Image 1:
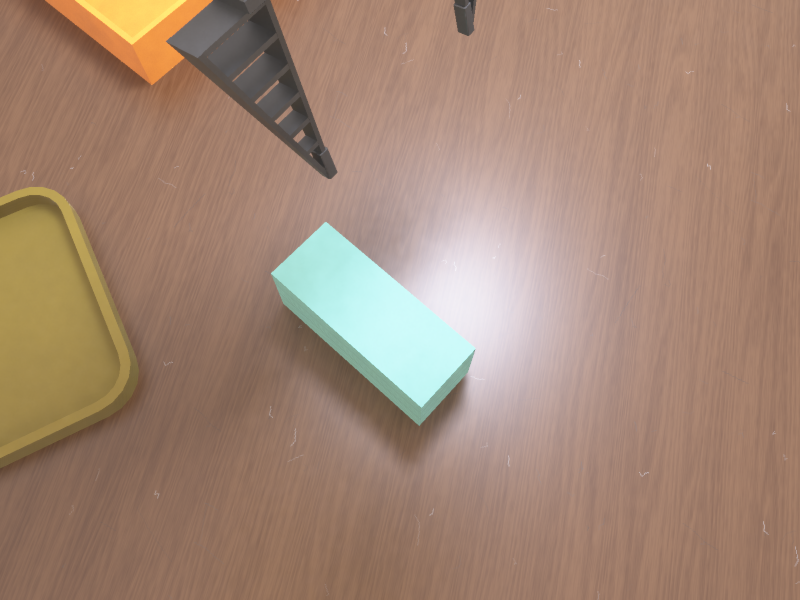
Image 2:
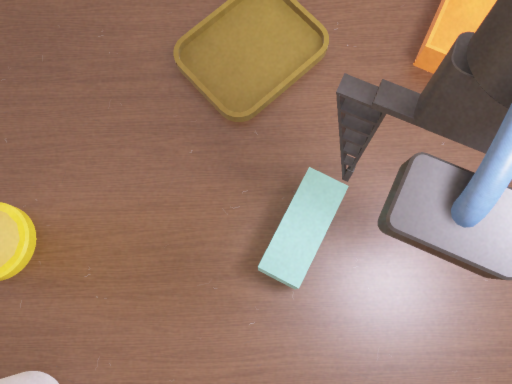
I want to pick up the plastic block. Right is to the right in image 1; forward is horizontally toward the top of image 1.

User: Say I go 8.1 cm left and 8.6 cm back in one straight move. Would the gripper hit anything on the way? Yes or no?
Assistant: No
